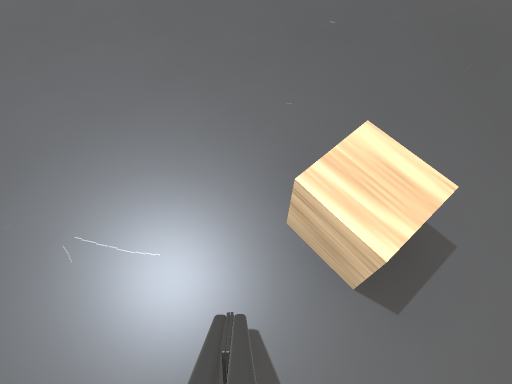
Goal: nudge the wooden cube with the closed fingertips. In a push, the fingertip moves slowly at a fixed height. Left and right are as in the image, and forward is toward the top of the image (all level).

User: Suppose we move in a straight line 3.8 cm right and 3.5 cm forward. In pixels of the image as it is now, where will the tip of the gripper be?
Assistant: [326, 238]

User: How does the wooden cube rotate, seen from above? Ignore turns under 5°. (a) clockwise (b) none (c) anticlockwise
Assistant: b
